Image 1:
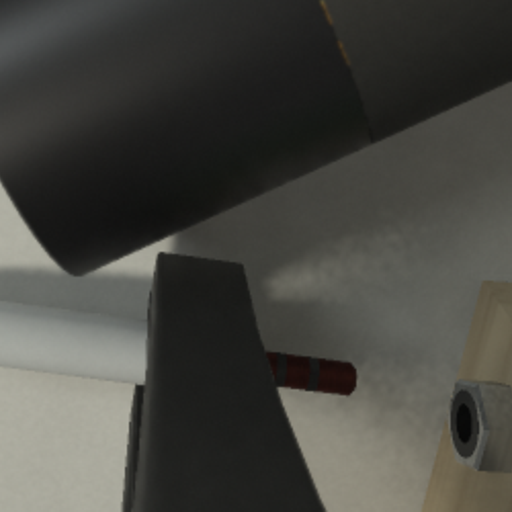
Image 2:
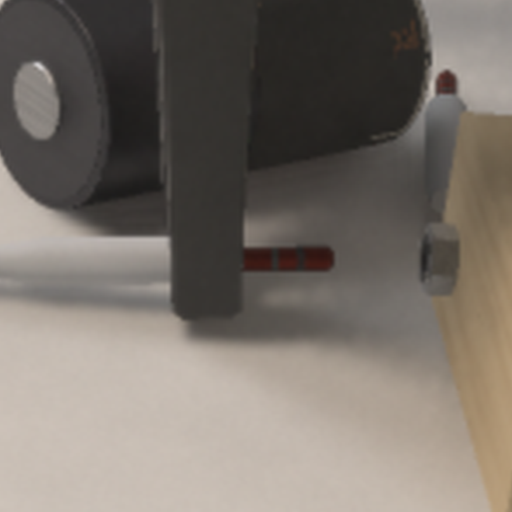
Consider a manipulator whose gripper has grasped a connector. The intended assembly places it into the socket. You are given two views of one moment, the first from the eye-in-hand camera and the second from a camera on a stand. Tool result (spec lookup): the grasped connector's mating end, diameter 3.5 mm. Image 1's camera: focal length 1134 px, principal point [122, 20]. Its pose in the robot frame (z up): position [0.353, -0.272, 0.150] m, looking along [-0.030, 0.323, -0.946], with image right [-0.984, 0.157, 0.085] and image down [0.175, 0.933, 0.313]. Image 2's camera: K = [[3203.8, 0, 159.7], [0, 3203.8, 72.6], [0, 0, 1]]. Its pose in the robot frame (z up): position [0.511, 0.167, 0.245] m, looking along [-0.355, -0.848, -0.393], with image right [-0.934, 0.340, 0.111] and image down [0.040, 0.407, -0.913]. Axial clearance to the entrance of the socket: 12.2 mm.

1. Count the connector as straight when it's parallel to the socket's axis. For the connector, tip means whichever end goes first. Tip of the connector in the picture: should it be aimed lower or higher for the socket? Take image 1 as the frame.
higher
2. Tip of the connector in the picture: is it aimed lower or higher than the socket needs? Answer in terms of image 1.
lower
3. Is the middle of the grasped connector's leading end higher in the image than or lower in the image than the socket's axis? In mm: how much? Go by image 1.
3.7 mm higher
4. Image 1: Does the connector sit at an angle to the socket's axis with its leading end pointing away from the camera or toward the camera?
toward
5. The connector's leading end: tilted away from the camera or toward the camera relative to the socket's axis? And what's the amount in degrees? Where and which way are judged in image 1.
4° toward
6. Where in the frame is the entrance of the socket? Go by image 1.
[464, 423]
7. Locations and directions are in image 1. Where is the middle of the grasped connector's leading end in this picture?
[353, 379]
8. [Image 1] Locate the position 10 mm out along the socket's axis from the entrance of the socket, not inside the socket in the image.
[375, 417]
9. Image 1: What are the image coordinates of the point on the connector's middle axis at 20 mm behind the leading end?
[169, 355]
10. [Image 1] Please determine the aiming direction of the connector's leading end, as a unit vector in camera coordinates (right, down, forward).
[0.99, 0.14, 0.03]
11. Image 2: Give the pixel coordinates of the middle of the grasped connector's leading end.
[333, 258]
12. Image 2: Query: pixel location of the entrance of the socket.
[424, 258]
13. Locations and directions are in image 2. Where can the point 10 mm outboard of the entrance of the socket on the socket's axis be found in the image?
[353, 252]
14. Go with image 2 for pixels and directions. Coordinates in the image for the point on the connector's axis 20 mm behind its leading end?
[189, 260]
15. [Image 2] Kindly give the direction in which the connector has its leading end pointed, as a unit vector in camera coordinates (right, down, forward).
[1.00, -0.01, 0.05]
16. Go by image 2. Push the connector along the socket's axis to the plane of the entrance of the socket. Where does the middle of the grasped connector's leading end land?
[419, 265]
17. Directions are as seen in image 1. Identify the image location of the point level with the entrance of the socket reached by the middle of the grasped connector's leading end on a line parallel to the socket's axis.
[461, 386]
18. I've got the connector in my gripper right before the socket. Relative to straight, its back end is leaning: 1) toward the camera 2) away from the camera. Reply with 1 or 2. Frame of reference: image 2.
2
